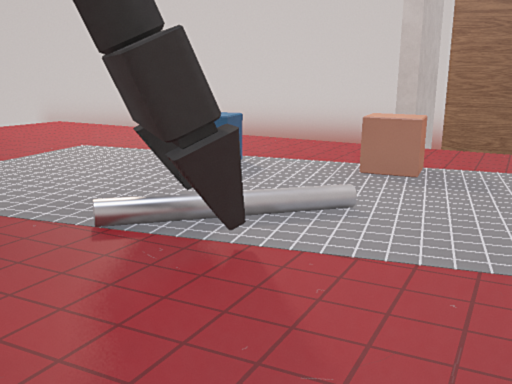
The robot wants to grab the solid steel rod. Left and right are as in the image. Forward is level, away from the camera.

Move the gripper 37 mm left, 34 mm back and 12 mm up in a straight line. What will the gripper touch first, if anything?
Nothing
